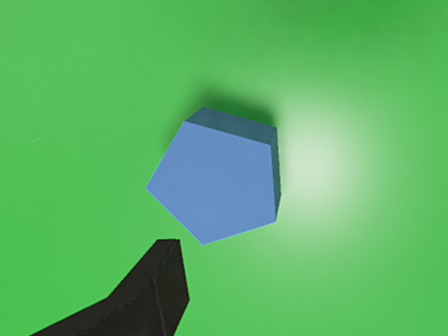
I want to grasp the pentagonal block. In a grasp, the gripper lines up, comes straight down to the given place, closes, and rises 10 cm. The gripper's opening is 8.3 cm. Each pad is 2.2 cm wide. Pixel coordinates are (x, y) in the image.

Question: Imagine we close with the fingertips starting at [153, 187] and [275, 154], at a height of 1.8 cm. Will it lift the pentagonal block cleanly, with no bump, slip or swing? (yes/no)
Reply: no
